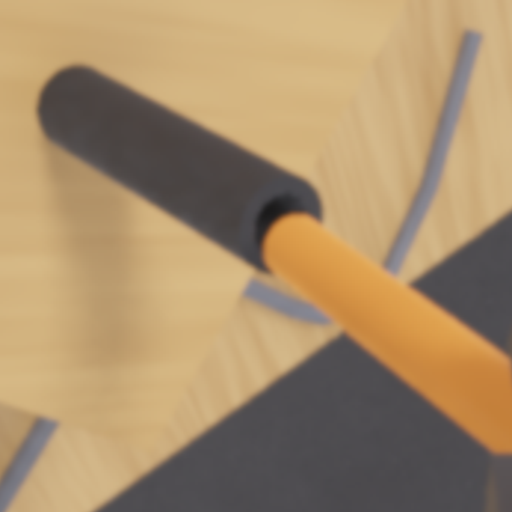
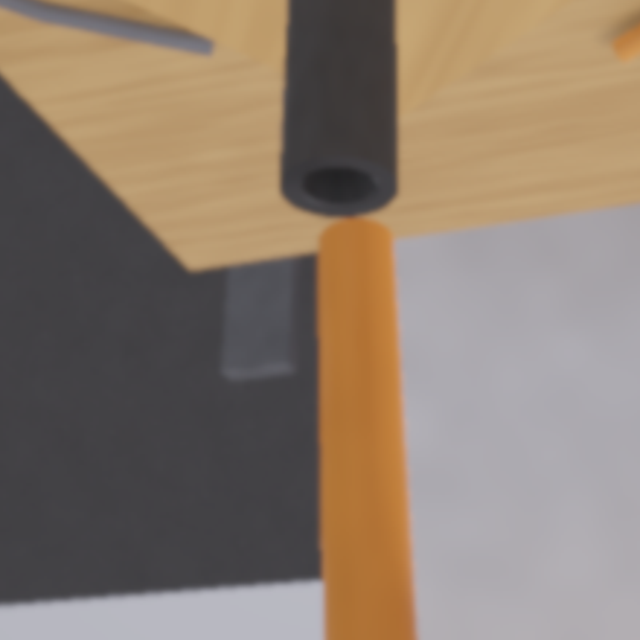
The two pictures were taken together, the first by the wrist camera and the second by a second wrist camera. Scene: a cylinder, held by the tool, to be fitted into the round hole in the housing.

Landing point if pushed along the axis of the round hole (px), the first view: (249, 220)
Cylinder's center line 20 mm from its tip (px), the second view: (363, 440)
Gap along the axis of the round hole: 0.81 cm
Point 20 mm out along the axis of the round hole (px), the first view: (398, 292)
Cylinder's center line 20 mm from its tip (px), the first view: (392, 321)
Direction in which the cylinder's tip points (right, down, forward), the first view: [-0.53, -0.44, 0.72]
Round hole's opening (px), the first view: (282, 225)
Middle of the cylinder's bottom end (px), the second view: (356, 241)

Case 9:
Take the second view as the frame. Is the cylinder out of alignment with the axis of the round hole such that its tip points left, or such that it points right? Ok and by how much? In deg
2° left

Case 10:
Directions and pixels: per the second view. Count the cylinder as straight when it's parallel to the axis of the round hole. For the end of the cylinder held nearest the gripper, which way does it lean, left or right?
right

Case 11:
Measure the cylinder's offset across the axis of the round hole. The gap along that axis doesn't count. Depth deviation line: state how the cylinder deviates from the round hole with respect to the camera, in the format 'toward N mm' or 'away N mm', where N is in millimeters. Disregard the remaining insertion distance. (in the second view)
toward 4.4 mm

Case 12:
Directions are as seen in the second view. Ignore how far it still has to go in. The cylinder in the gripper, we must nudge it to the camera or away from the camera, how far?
Away from the camera, 4.4 mm.
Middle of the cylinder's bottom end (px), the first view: (294, 246)
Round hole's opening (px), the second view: (338, 188)
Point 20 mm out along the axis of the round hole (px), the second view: (335, 383)

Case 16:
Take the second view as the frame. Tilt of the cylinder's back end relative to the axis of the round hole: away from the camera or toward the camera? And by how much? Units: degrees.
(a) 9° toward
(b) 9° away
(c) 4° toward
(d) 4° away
a

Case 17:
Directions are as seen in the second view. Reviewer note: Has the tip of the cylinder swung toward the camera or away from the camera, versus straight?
The tip has swung 9° away from the camera.
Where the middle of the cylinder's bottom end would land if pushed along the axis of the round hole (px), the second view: (356, 164)
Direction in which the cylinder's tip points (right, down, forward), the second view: [-0.05, -0.79, 0.62]
